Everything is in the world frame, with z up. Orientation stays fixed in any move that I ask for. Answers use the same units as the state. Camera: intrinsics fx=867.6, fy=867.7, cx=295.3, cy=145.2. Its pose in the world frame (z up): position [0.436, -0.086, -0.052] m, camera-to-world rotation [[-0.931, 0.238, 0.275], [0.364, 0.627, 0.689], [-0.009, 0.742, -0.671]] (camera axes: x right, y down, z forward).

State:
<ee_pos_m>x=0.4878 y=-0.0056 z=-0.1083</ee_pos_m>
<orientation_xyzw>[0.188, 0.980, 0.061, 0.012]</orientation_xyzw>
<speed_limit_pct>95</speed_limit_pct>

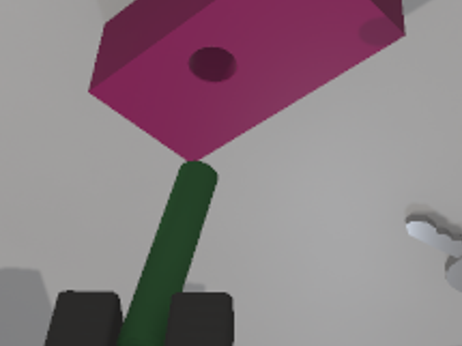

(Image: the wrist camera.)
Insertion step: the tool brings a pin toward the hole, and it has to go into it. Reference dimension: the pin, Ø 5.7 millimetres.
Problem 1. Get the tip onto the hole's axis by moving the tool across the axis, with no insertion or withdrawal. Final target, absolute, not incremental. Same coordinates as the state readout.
x=0.4883 y=-0.0041 z=-0.1083
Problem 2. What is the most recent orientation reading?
[0.188, 0.980, 0.061, 0.012]
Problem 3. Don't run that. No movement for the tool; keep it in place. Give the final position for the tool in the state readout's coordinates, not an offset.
x=0.4878 y=-0.0056 z=-0.1083
